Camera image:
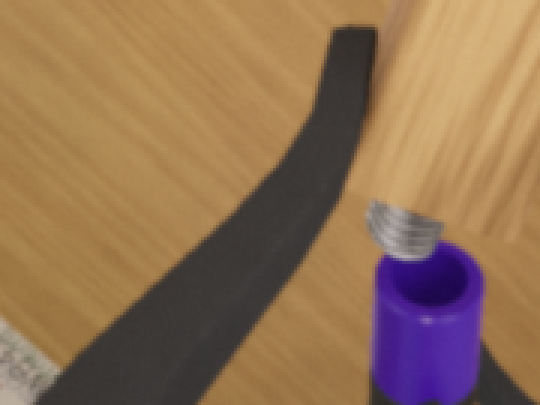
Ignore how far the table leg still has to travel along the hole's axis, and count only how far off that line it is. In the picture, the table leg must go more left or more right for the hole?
More right

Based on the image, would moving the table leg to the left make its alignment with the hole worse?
Yes

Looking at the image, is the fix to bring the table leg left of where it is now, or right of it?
The fix is to bring it right.

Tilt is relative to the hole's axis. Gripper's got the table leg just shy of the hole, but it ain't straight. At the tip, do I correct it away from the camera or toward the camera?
Toward

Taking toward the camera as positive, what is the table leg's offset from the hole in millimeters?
3.6 mm

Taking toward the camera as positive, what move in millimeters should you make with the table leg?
-3.6 mm

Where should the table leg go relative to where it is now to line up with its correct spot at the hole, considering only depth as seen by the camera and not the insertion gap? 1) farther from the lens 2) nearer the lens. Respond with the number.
1

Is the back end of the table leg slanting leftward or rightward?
It slants rightward.

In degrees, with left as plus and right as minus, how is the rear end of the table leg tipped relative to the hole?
-15°

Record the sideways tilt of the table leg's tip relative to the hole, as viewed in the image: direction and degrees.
Left, 15°
